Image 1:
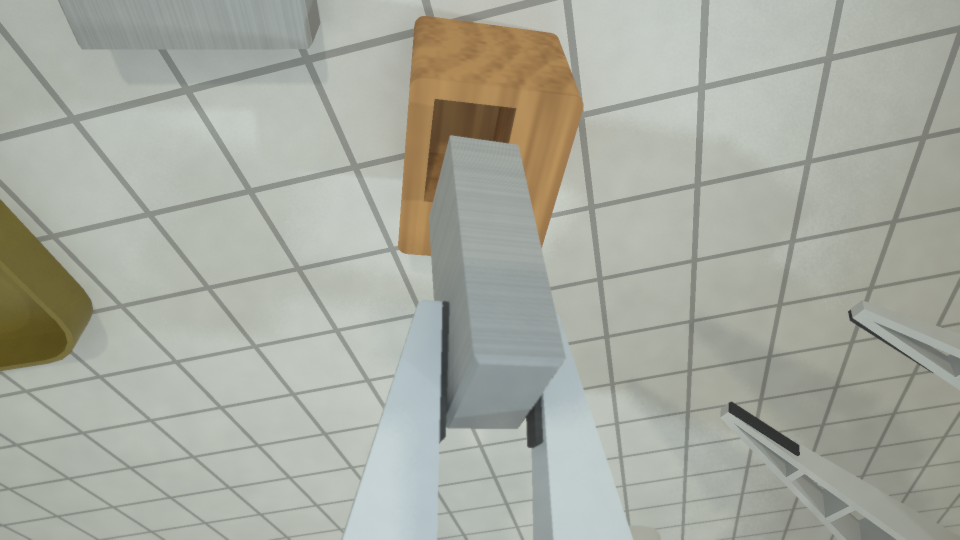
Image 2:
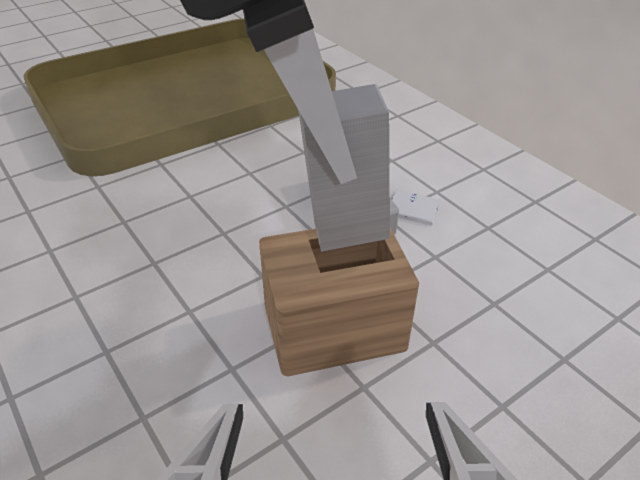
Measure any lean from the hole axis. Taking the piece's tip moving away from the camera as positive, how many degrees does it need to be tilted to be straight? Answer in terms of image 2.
-6°

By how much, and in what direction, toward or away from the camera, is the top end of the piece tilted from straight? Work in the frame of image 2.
6° toward the camera

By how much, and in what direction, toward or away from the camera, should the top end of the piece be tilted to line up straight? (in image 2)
6° away from the camera

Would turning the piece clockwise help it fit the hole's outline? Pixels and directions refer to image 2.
No.

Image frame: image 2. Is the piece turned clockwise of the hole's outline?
Yes.

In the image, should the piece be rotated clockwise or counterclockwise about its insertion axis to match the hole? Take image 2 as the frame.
counterclockwise

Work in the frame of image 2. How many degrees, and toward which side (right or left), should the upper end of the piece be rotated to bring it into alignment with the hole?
5° to the right

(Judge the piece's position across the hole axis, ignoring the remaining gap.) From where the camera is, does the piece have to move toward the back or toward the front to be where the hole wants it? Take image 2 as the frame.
back

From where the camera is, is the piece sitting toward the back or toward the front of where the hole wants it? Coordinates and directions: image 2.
front
